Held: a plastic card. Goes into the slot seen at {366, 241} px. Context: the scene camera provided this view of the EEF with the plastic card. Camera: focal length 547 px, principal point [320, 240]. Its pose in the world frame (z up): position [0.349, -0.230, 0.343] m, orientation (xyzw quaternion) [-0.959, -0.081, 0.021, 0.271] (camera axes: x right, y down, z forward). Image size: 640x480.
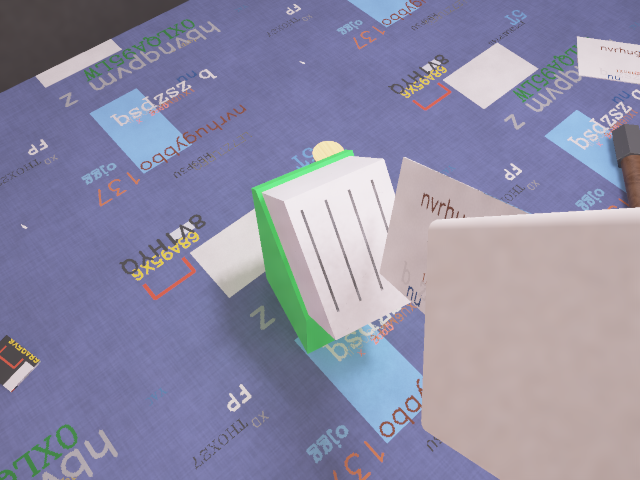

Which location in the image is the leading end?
[391, 216]
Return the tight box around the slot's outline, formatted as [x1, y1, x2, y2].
[348, 190, 383, 289]
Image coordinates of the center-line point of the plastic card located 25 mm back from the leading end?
[419, 236]
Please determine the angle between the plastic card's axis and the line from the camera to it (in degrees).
33 degrees
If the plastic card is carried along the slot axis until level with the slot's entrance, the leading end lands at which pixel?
[368, 210]
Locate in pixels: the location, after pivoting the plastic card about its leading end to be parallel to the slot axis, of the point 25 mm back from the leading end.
[420, 225]
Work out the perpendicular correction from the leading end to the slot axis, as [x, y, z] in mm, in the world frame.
[0.8, -11.6, -10.0]
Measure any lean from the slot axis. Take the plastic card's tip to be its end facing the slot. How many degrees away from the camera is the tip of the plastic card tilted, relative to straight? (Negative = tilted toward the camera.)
-4°
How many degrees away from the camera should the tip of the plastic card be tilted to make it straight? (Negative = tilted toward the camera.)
4°
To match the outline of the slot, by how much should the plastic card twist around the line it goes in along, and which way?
Anticlockwise, 26°.
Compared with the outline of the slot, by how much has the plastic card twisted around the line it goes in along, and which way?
Clockwise, 26°.
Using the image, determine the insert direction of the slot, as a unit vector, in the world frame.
[-0.44, 0.57, -0.70]
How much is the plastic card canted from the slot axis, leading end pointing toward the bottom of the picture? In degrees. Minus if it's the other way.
-9
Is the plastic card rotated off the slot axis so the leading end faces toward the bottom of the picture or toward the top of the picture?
up
